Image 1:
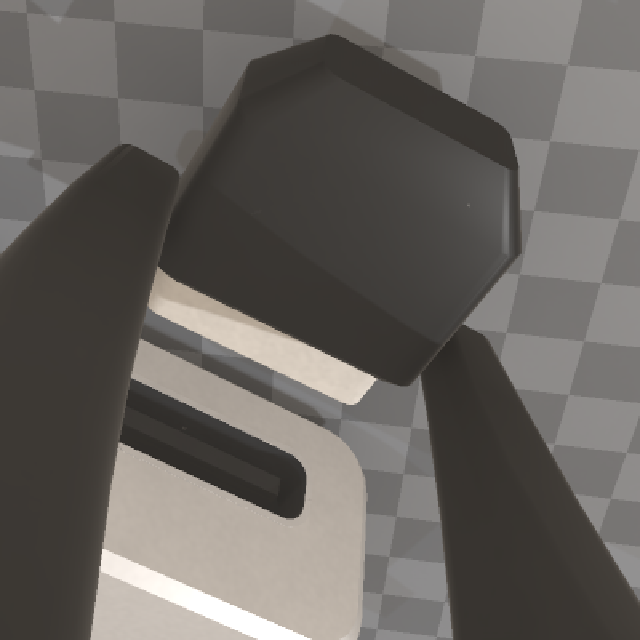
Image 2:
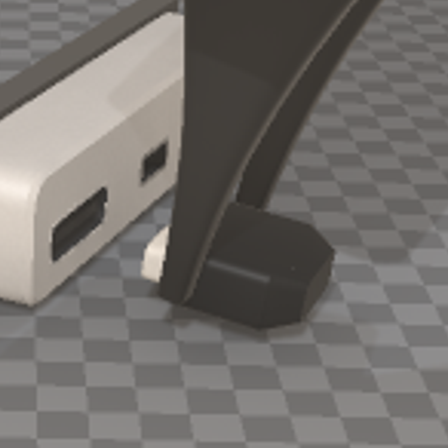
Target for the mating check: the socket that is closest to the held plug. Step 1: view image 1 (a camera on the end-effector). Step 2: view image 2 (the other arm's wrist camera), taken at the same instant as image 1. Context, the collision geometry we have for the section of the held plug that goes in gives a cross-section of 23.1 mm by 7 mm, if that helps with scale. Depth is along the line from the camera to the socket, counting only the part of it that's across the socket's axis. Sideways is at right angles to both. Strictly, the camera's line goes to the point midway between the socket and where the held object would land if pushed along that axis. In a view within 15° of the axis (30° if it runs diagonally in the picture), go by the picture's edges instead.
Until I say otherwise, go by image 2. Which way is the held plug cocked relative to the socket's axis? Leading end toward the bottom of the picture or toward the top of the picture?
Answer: Up
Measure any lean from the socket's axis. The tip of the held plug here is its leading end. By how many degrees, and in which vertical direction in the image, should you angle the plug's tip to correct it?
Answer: 3° down
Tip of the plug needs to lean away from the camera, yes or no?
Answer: Yes
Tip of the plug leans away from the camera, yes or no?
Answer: No
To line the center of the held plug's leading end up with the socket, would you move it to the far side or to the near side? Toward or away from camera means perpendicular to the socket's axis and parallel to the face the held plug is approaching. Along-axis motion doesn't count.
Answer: Near side
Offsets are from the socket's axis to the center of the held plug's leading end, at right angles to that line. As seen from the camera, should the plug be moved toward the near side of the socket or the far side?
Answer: near
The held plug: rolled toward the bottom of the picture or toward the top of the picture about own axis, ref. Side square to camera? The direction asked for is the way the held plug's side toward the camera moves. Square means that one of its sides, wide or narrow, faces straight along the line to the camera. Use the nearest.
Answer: Down
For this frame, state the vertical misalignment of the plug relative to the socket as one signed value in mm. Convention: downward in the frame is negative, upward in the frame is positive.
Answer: +0.7 mm
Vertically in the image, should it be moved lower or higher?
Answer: Lower
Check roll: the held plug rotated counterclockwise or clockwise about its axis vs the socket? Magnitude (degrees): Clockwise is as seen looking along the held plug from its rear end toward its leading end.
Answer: Clockwise, 1°
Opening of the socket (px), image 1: (206, 447)
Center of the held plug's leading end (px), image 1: (255, 335)
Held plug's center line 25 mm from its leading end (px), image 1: (393, 139)
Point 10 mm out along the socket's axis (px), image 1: (253, 392)
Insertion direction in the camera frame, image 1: [-0.51, 0.72, 0.47]
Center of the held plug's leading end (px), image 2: (165, 240)
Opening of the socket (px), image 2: (79, 223)
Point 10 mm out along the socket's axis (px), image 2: (129, 235)
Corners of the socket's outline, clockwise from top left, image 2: (51, 227), (107, 182), (105, 219), (50, 266)
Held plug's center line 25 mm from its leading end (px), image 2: (295, 278)
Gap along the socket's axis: 16.0 mm
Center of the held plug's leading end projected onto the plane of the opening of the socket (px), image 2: (87, 221)
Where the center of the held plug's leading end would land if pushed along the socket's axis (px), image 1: (180, 427)
